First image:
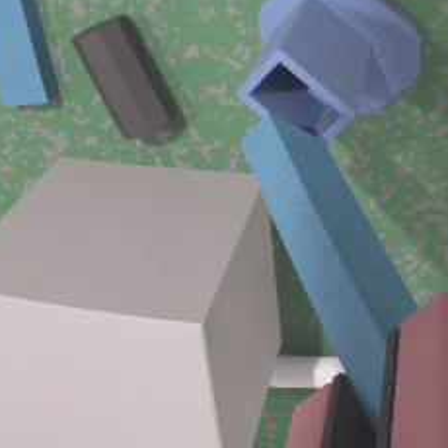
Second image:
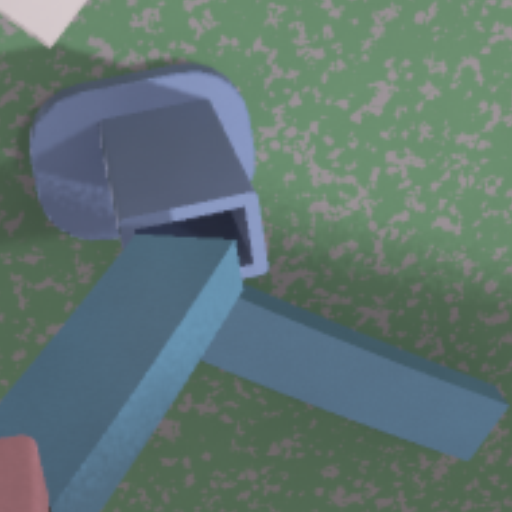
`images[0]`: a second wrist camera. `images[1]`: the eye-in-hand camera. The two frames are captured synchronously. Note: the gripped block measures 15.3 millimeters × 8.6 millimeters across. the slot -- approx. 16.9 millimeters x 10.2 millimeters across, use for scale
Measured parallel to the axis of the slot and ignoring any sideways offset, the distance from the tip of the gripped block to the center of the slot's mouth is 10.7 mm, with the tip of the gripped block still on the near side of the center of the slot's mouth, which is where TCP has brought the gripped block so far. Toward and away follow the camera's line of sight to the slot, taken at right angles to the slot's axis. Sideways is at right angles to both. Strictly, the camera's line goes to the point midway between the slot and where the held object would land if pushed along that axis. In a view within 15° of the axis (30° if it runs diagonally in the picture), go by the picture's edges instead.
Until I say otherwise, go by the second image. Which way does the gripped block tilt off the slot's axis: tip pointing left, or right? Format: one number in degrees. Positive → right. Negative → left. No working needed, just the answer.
31

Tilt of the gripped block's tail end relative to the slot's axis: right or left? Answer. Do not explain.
Left

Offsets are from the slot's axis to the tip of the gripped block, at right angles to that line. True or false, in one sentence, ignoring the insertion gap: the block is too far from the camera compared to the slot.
False, it is not too far from the camera.

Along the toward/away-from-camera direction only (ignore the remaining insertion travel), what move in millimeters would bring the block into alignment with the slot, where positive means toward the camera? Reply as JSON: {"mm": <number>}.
{"mm": -3.6}

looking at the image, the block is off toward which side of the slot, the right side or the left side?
the left side

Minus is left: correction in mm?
1.4 mm
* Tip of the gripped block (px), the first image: (282, 141)
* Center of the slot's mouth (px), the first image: (295, 104)
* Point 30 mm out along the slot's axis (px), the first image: (268, 166)
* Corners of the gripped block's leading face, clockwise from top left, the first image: (268, 111), (324, 140), (296, 169), (240, 141)
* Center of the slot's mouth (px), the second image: (194, 247)
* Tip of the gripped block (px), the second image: (189, 261)
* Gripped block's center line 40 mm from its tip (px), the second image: (63, 436)
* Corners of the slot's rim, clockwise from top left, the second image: (134, 229), (244, 206), (253, 264), (145, 287)
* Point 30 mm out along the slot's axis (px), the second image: (227, 342)
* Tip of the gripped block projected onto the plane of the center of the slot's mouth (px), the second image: (179, 230)
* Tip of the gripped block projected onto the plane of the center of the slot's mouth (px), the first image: (291, 120)
